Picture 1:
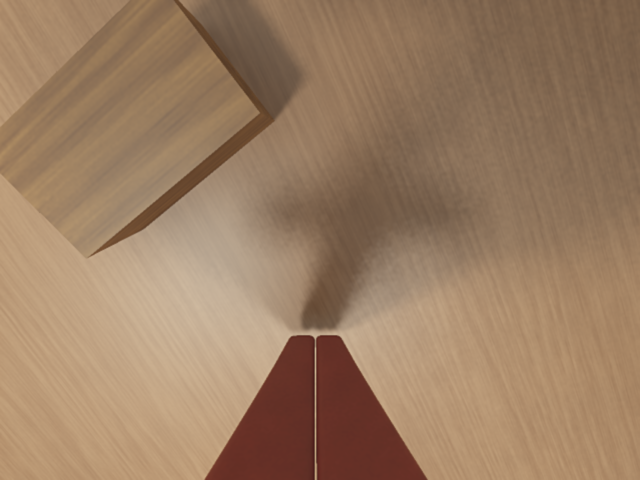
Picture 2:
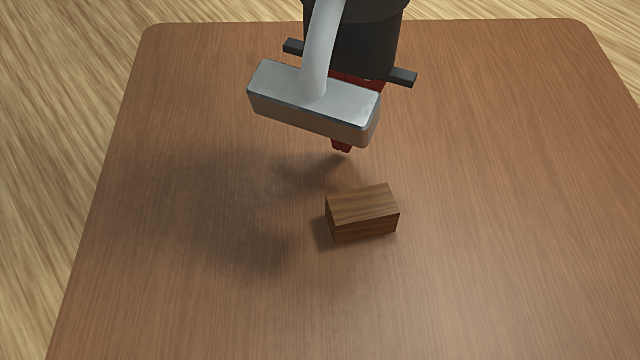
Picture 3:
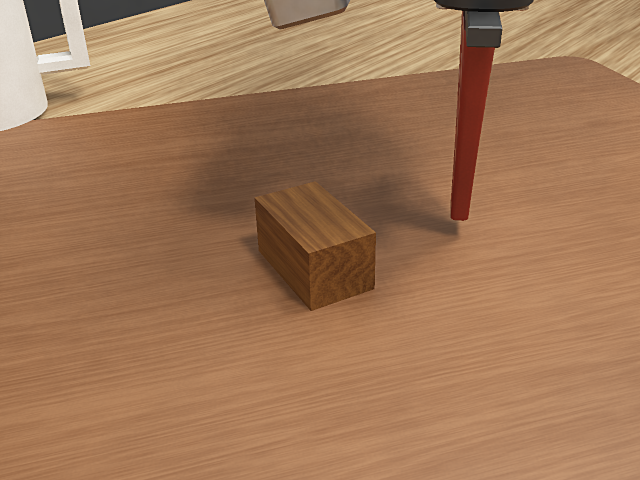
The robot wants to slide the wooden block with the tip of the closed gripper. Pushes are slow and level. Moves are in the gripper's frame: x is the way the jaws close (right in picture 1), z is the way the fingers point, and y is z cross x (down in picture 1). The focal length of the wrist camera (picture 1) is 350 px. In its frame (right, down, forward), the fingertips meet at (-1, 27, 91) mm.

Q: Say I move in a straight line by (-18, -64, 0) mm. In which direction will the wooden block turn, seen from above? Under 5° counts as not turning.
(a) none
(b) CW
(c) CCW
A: c

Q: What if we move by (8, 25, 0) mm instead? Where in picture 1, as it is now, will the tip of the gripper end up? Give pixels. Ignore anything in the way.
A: (345, 423)

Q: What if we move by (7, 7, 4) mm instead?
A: (339, 359)

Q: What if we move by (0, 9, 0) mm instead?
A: (315, 375)
